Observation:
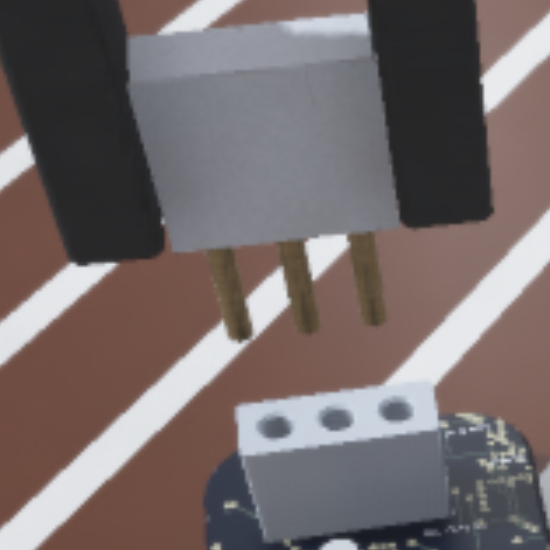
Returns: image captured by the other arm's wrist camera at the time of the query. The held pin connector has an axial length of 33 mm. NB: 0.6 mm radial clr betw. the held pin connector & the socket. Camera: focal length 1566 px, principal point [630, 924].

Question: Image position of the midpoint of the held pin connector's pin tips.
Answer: [307, 326]
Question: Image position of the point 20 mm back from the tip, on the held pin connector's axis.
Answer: [275, 168]
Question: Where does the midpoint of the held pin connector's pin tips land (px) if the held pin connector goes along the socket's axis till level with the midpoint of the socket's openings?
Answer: [336, 449]
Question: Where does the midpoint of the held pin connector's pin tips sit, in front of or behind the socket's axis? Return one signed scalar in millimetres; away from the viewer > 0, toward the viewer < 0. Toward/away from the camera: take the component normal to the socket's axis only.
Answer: -6.2
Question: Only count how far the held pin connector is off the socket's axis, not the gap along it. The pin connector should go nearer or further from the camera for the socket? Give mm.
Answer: Further, 6.2 mm.
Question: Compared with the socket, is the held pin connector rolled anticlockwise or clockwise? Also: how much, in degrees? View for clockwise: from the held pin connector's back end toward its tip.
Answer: 0.0°
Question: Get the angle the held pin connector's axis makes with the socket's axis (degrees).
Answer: 1.1
